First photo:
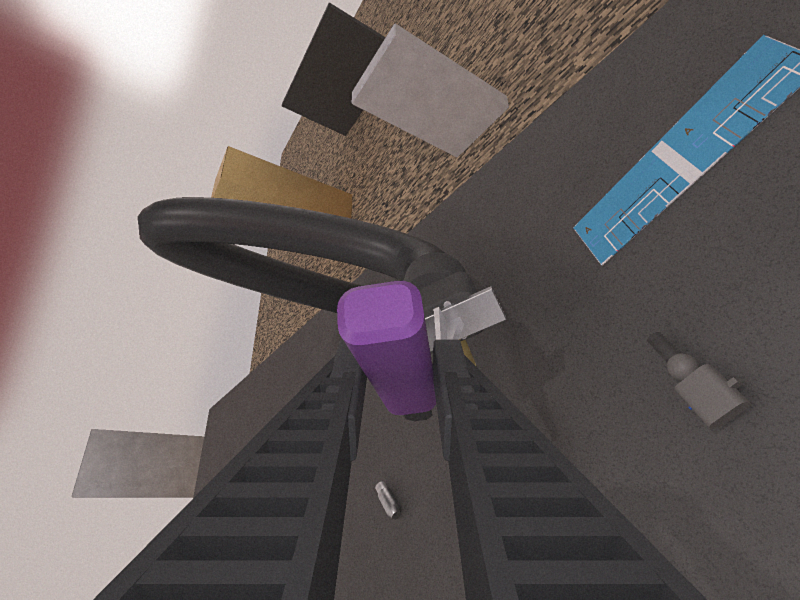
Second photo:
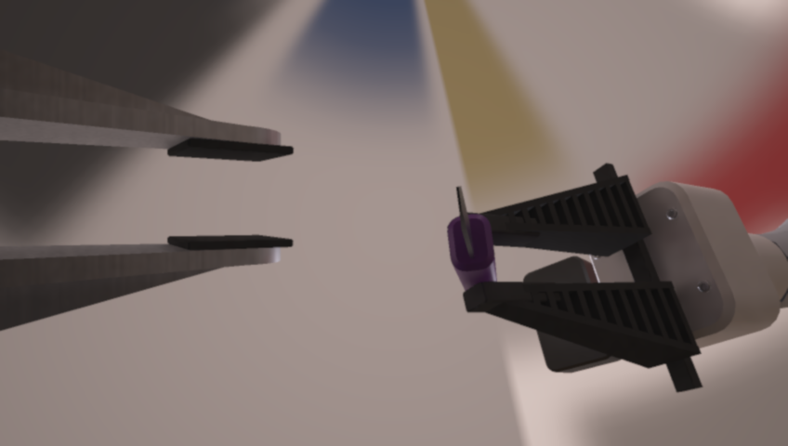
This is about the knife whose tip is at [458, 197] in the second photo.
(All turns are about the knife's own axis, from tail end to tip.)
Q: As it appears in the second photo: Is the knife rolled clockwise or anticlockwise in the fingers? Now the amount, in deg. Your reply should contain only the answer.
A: 6.0° clockwise
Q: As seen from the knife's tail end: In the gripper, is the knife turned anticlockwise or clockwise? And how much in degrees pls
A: 6.0° anticlockwise
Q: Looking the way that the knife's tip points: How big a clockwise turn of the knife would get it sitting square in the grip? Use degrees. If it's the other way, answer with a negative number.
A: 6.0
